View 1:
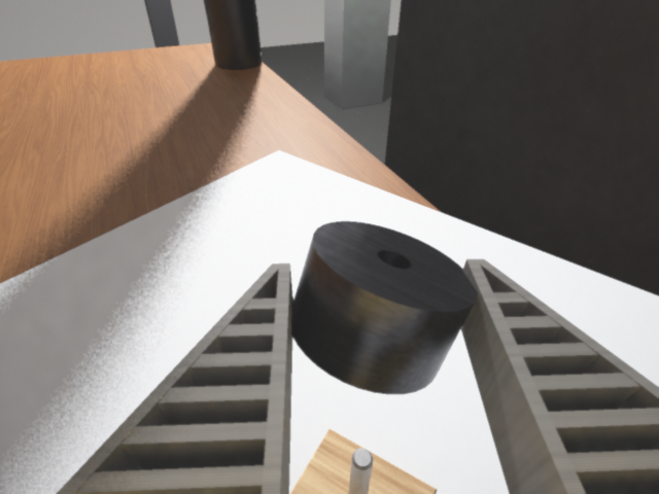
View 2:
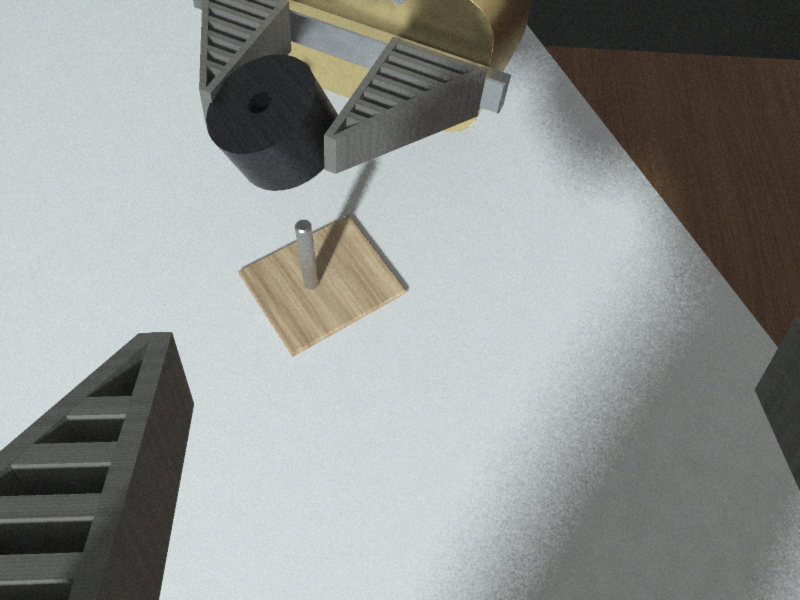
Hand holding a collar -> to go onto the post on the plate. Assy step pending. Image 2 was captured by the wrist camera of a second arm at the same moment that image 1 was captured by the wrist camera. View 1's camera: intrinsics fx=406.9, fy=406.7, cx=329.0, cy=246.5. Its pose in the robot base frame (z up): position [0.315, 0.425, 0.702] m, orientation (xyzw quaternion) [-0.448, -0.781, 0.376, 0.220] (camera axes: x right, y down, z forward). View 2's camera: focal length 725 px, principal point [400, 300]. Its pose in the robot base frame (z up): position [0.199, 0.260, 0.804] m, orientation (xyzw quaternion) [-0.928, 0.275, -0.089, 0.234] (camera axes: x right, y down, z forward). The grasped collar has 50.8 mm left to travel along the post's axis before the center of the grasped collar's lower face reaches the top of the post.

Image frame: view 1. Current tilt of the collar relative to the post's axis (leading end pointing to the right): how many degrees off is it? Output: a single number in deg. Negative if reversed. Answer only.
-14
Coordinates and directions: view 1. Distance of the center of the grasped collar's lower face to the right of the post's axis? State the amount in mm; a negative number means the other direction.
-2.9
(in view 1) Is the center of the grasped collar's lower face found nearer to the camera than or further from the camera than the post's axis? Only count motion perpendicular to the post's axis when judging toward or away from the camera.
further
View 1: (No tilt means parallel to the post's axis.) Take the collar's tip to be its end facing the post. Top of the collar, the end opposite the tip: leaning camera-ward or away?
Away
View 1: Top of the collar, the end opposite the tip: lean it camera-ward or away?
Camera-ward
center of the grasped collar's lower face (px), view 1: [364, 335]
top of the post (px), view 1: [362, 457]
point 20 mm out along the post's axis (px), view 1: [366, 422]
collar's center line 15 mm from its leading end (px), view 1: [386, 279]
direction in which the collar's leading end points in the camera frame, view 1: [-0.28, 0.87, 0.41]
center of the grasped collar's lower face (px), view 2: [289, 143]
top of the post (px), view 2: [302, 225]
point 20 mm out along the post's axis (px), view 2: [298, 192]
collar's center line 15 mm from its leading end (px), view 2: [267, 113]
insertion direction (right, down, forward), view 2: [-0.04, 0.48, 0.87]
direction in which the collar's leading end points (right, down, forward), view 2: [0.31, 0.40, 0.87]
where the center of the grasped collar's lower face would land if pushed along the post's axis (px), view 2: [303, 235]
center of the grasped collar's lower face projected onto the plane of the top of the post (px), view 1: [354, 444]
